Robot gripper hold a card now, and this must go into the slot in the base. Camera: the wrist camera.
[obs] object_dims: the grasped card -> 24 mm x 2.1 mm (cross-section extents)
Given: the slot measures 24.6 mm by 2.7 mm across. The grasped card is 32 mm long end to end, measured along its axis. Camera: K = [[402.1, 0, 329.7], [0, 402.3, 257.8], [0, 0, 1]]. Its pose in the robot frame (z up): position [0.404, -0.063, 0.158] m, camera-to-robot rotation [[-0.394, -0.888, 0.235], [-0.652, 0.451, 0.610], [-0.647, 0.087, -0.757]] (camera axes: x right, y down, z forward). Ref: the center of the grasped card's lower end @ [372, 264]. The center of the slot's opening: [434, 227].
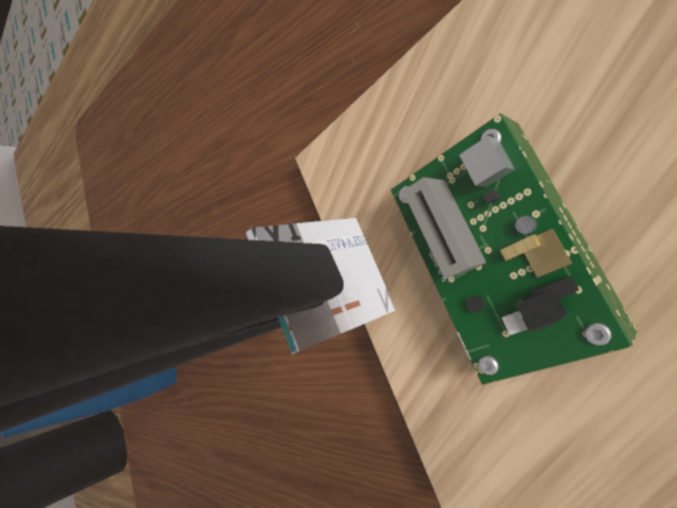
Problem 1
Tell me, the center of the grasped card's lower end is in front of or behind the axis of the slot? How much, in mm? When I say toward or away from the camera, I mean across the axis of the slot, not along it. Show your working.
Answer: Leading end at [372, 264], slot at [434, 227]
Gap along the axis ≈ 32.9 mm
Pushed straight in, it lands at [434, 253]
Its miss has a component of 3.2 px away from the viewer
Scale that way ≈ 3.08 px/mm
Offset = 3.2 / 3.08 = 1.0 mm
Final answer: 1.0 mm behind
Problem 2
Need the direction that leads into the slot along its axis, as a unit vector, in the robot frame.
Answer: [0.00, 0.00, -1.00]
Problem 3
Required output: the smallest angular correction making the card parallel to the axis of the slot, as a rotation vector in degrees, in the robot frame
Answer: [2, 2, 0]
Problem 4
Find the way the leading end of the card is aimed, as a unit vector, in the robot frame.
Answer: [0.03, -0.03, -1.00]
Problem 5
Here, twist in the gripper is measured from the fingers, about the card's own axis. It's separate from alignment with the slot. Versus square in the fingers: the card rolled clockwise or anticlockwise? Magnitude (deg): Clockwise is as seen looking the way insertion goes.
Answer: 4° clockwise
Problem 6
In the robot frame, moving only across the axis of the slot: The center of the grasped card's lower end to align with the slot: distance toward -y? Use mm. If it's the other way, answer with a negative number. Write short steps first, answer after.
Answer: Move toward the bottom of the picture ≈ -7.9 mm, along [-0.93, 0.38, 0.00]
Move away from the viewer ≈ -1.0 mm, along [0.38, 0.93, 0.00]
y: -7.9 × 0.38 + -1.0 × 0.93 = -3.9 mm
Final answer: 3.9
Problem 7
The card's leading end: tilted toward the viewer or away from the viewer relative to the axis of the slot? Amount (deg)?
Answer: 1° toward
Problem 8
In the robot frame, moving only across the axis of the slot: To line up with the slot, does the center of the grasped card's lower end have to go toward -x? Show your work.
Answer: Move toward the bottom of the picture ≈ -7.9 mm, along [-0.93, 0.38, 0.00]
Move away from the viewer ≈ -1.0 mm, along [0.38, 0.93, 0.00]
x: -7.9 × -0.93 + -1.0 × 0.38 = 7.0 mm
Final answer: No
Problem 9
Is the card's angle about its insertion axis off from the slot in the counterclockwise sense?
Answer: No.
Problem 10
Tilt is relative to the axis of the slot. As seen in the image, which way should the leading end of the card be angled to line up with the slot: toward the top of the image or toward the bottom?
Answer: bottom
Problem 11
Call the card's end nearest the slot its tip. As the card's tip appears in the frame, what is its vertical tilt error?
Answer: Tip tilted up
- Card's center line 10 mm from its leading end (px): [346, 271]
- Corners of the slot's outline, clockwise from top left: [413, 194], [420, 189], [456, 262], [448, 266]
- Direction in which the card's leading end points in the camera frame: [0.65, -0.13, 0.74]
